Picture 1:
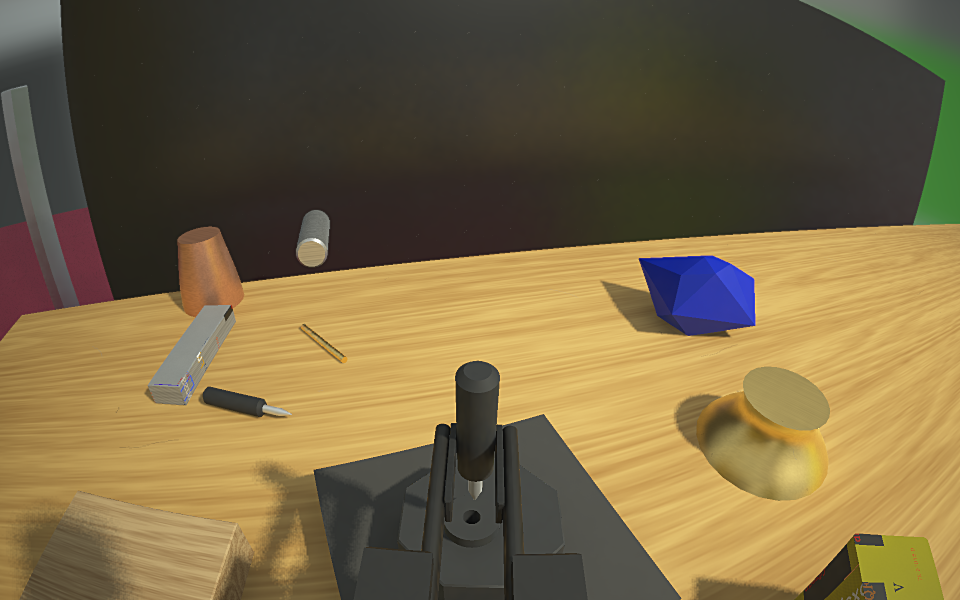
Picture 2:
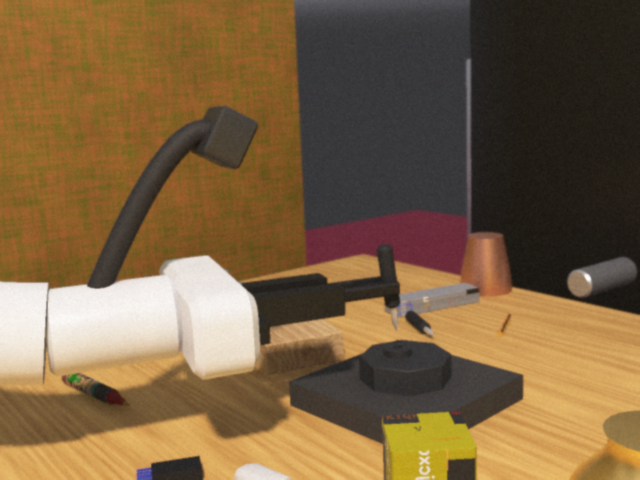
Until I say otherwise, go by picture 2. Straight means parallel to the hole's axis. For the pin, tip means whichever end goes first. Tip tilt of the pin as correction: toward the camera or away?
As correction, the tip should be tilted 3° toward the camera.

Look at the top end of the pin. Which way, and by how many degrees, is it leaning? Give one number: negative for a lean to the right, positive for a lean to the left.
+7°

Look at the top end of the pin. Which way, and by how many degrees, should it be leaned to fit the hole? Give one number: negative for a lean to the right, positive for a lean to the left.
-7°

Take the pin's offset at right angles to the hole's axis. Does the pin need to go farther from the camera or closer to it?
Farther from the camera, by 1 mm.

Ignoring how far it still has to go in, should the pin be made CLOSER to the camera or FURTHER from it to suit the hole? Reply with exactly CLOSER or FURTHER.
FURTHER

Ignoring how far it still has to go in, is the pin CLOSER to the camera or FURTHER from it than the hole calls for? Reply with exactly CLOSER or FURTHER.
CLOSER
